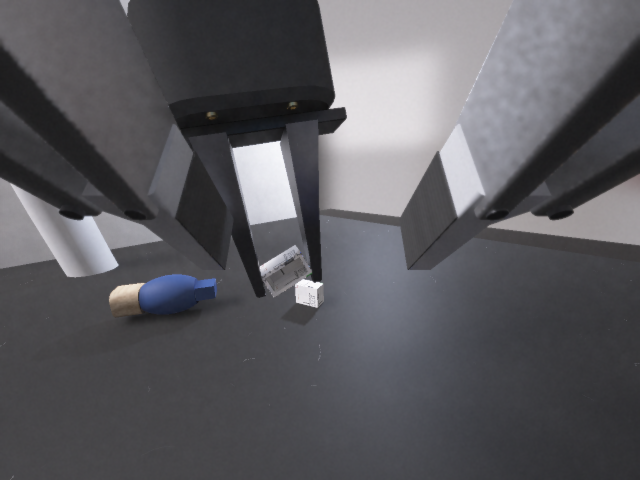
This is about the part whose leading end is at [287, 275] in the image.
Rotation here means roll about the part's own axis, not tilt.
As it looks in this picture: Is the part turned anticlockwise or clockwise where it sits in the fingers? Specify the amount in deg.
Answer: Anticlockwise, 19°
